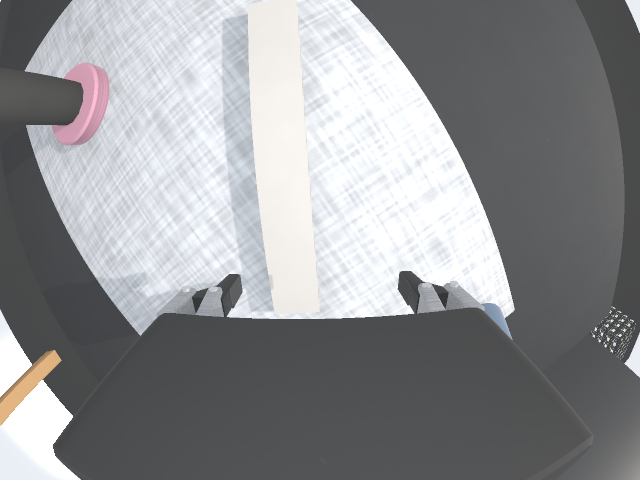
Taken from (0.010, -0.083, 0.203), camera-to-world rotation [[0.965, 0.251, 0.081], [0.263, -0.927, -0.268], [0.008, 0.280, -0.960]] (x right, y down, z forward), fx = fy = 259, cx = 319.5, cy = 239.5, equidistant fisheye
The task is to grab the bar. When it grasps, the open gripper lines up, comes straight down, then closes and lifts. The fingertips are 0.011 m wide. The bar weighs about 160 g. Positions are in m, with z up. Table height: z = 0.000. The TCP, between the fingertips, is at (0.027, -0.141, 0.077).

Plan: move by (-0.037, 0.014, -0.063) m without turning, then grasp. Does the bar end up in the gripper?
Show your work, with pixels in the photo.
Open fingertips: (221, 220) and (334, 216)
Their height above the table: 0.015 m
Way in: clear.
The fingers overlap it by 0.003 m from their tips.
Width at the pads: 0.037 m
Once gripped, the pads press on it head-on.
Weight: about 160 g
Center of mass: (281, 151), 0.050 m horizontally from the middle of where it's gripped
The pads can hold that.
Answer: Yes.

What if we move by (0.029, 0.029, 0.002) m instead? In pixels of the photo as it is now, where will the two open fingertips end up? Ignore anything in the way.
(304, 249) and (460, 245)

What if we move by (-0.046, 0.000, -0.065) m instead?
(211, 232) and (318, 230)

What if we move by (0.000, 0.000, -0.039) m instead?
(256, 258) and (382, 256)

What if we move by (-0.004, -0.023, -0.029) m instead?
(243, 292) and (369, 291)

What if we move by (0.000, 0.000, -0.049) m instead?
(259, 253) and (379, 251)

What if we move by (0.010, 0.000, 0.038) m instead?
(241, 327) and (441, 319)

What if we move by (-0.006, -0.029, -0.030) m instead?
(239, 297) and (363, 296)

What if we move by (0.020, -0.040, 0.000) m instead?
(263, 345) and (401, 341)
